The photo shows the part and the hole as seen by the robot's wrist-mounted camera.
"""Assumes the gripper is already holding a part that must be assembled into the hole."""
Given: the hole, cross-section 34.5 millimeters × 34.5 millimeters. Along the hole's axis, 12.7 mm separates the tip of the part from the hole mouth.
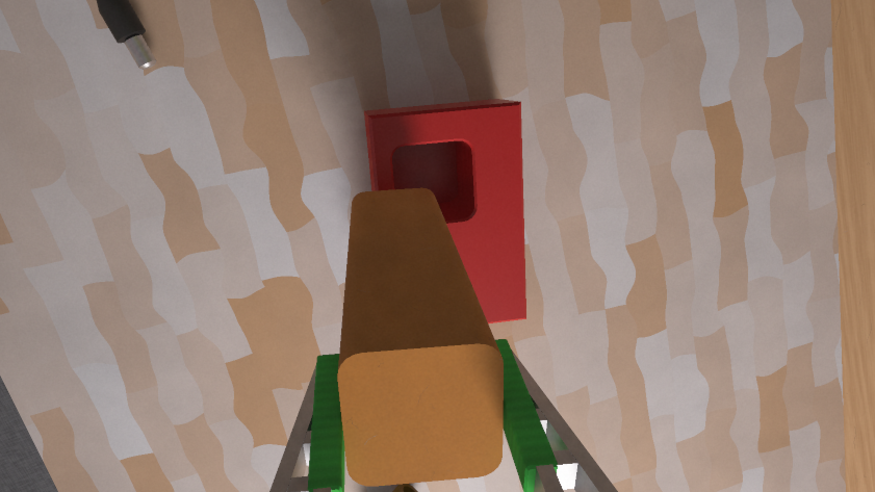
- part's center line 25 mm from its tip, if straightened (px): (402, 247)

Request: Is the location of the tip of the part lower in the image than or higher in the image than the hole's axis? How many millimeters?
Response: 16.5 mm lower

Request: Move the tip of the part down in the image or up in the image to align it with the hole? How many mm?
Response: 16.5 mm up
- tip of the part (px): (395, 229)
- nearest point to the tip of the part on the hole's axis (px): (439, 189)
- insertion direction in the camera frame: [-0.11, -0.25, 0.96]
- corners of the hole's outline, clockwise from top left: (391, 147), (471, 139), (475, 218), (398, 226)
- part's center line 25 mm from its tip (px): (398, 252)

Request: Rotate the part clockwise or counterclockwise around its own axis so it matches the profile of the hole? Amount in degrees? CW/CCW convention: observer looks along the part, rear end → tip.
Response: 1° counterclockwise

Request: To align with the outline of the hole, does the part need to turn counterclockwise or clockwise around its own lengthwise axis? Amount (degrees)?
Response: 1° counterclockwise
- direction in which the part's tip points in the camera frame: [-0.06, -0.33, 0.94]

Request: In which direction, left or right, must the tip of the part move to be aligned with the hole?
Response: right

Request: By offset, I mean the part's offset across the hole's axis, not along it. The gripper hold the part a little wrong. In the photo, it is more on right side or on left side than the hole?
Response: Left side
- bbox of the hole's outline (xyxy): [391, 139, 475, 226]
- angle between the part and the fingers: 7°

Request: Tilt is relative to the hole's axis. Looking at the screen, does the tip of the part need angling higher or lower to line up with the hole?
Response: Lower
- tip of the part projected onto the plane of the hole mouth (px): (392, 222)
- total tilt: 6°
